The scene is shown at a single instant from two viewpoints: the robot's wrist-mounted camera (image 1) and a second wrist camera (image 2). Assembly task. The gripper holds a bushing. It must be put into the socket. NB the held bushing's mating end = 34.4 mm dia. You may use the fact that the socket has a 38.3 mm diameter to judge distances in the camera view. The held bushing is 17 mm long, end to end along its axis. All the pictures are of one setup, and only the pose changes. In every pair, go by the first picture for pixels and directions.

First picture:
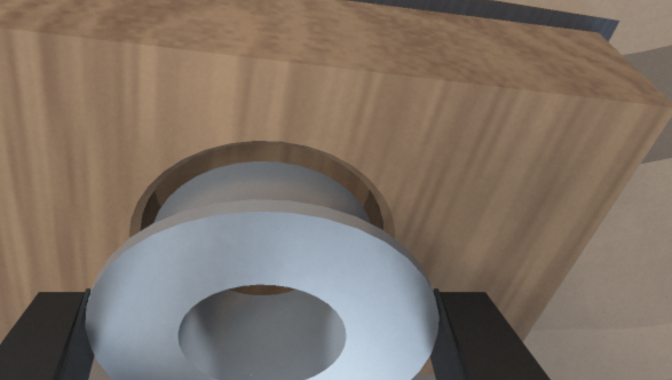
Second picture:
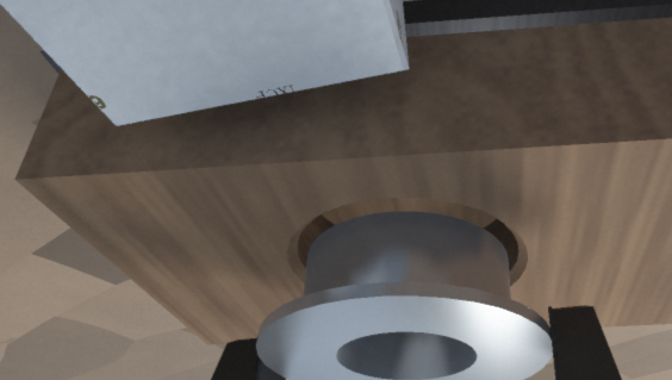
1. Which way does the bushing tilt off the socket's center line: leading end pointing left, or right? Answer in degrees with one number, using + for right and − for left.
0
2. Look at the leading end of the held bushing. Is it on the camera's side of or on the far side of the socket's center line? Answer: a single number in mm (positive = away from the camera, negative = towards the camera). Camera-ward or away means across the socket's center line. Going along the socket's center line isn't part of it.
0

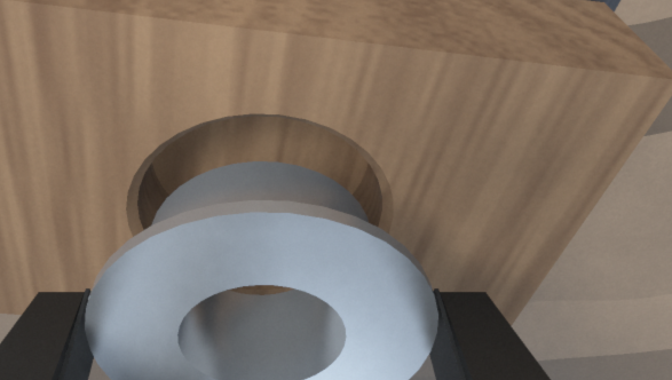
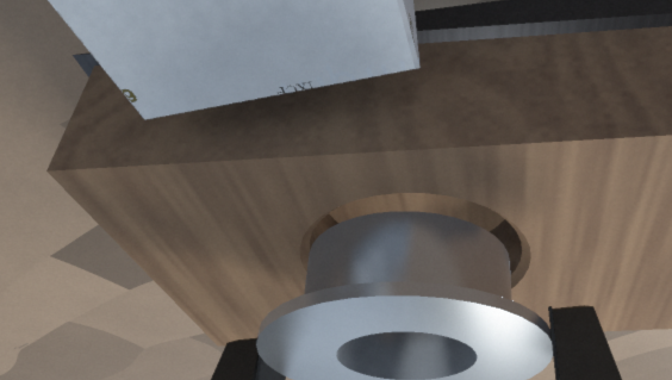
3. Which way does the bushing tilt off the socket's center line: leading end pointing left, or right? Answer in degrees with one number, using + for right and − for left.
-1
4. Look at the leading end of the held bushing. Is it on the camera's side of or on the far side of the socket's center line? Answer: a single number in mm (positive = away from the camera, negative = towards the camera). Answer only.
+3

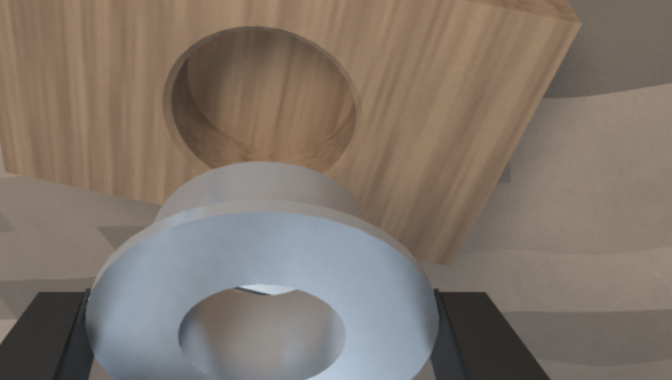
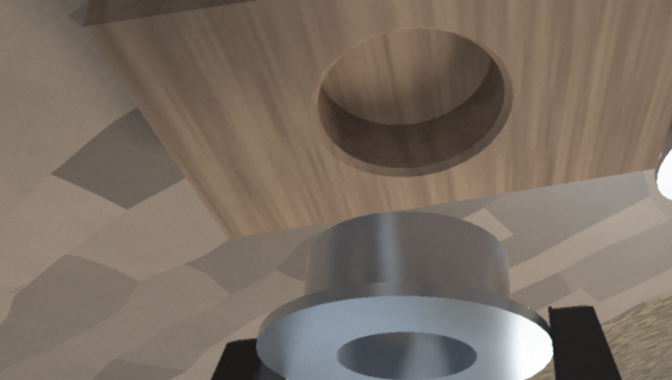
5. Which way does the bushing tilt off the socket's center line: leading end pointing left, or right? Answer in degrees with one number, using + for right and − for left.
-8
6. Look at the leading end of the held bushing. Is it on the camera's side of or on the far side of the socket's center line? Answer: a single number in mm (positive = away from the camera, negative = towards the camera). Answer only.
-1
